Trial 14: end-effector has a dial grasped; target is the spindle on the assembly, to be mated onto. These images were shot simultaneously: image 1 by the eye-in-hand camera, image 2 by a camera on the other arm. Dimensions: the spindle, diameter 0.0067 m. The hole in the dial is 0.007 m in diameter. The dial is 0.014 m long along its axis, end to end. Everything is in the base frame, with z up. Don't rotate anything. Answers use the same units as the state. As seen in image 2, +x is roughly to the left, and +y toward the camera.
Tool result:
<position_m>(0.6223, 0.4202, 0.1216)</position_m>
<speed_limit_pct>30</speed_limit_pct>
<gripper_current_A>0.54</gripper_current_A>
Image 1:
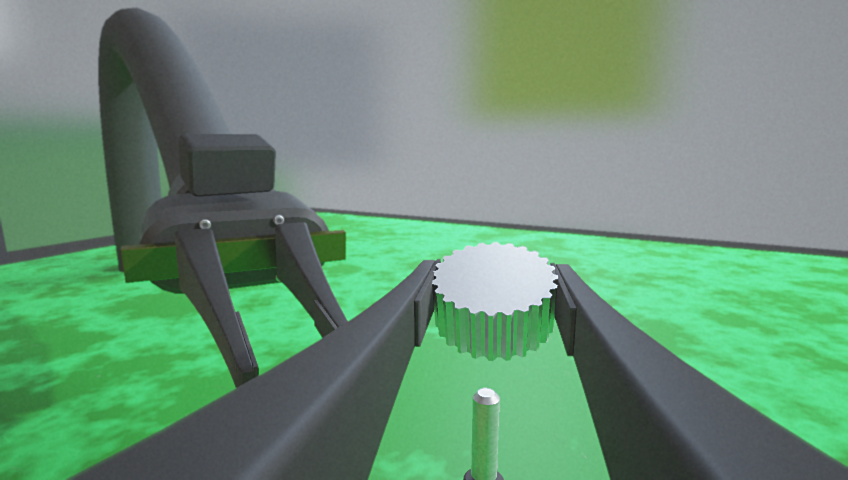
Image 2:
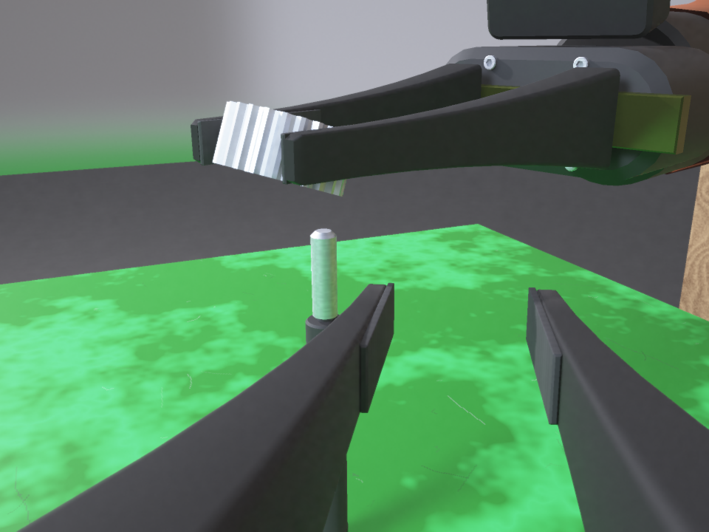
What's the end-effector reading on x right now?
0.6223 m
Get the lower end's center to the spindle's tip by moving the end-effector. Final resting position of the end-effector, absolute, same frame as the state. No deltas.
(0.6121, 0.4124, 0.1068)
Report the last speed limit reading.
30%
